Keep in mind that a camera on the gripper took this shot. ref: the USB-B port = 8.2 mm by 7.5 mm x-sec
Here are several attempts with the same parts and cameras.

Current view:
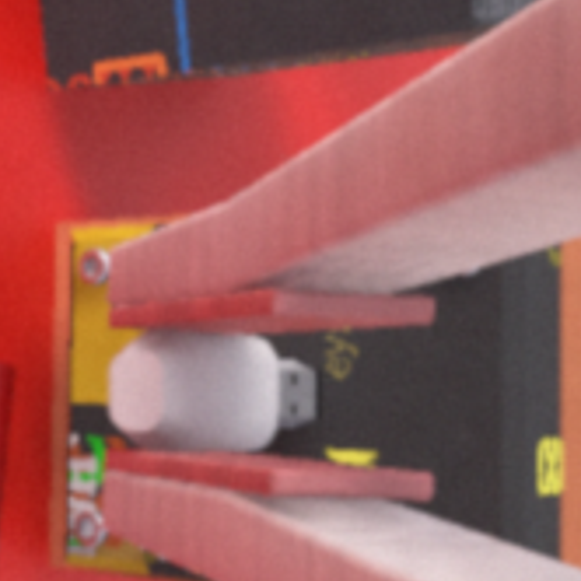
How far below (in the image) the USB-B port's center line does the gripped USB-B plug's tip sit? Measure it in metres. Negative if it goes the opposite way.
0.0000
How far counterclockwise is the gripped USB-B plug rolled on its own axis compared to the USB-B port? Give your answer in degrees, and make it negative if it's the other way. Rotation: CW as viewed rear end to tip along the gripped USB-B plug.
0
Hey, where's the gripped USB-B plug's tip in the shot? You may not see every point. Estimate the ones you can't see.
[286, 393]
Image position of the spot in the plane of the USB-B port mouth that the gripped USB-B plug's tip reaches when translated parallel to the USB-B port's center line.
[289, 393]
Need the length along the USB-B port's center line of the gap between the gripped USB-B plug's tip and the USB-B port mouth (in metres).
0.0008 m

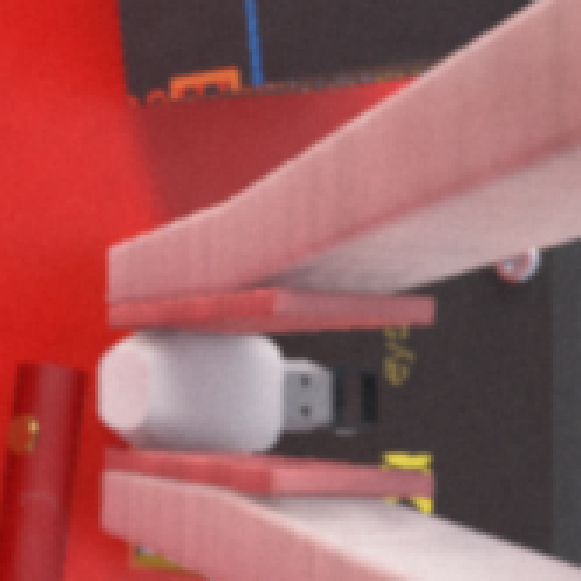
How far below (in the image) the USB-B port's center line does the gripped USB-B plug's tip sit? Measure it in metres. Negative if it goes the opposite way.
0.0000
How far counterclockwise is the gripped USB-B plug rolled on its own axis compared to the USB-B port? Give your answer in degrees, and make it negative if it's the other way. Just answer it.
0
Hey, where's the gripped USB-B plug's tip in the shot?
[303, 396]
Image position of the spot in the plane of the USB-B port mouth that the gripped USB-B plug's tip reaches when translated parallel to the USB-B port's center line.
[348, 398]
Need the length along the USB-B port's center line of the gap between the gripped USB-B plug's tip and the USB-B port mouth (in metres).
0.0103 m

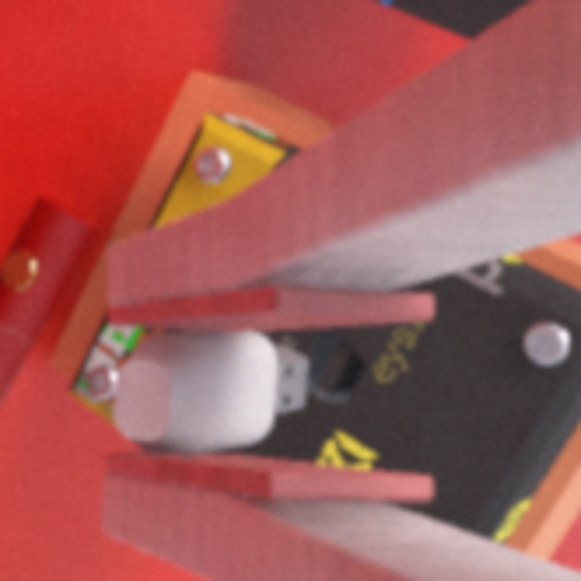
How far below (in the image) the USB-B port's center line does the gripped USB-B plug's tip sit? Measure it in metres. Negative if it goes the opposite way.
0.0001
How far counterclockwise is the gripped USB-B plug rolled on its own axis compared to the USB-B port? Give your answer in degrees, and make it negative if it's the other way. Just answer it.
24
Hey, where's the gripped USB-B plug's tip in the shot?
[277, 378]
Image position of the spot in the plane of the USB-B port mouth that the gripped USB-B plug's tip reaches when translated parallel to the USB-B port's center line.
[331, 369]
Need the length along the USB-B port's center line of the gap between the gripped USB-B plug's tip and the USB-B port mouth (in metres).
0.0172 m

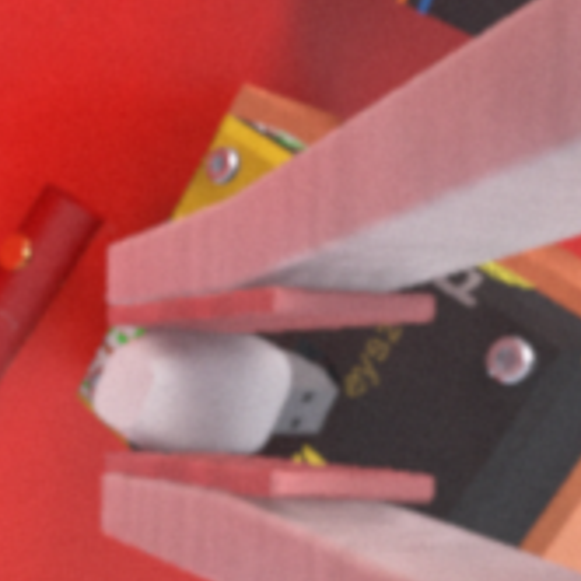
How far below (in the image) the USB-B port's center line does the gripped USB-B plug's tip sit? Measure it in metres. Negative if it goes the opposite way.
0.0020
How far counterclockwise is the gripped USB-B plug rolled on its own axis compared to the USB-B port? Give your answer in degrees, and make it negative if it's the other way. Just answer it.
6
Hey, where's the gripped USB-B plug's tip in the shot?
[303, 396]
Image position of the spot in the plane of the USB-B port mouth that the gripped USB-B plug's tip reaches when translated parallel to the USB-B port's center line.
[327, 400]
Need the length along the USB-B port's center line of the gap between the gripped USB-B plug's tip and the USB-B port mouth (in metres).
0.0046 m

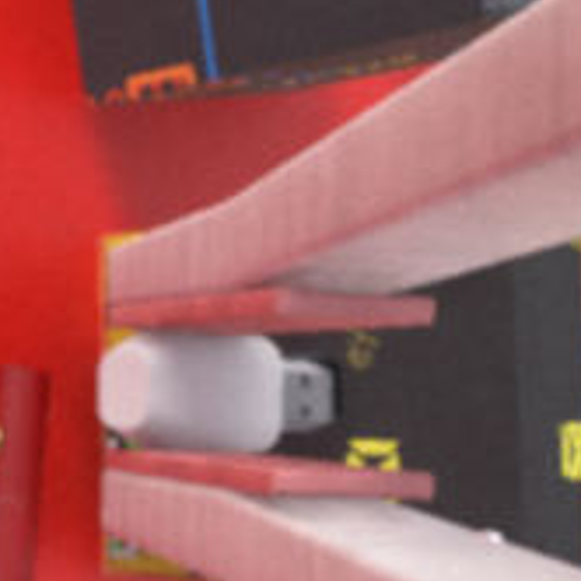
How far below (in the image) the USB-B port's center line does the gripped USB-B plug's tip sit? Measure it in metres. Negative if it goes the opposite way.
0.0012
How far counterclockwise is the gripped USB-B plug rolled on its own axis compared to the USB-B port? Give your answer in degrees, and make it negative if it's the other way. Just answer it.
-3
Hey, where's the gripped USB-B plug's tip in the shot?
[303, 396]
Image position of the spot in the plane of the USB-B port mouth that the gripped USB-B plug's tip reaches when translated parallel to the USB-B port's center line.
[322, 397]
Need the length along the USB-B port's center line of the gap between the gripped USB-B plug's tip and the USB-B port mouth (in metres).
0.0041 m

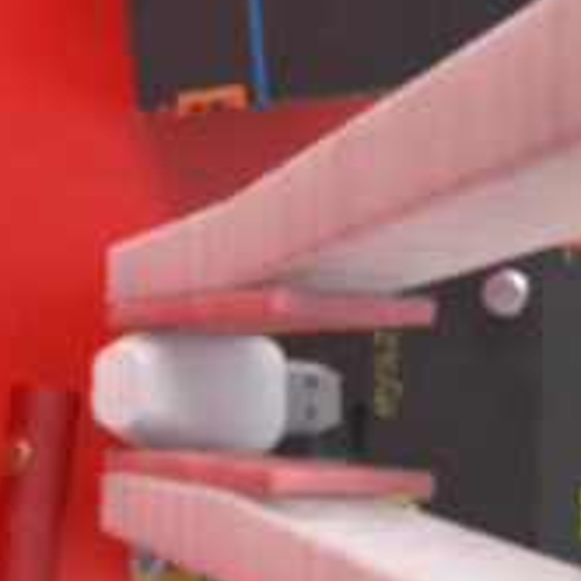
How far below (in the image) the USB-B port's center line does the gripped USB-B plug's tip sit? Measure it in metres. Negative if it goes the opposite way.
-0.0036
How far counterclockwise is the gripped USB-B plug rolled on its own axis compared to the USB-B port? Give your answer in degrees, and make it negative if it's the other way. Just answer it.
1
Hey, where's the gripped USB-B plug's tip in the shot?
[313, 398]
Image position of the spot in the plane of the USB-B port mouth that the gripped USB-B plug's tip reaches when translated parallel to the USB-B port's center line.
[345, 399]
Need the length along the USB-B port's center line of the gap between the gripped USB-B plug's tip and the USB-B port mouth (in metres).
0.0065 m
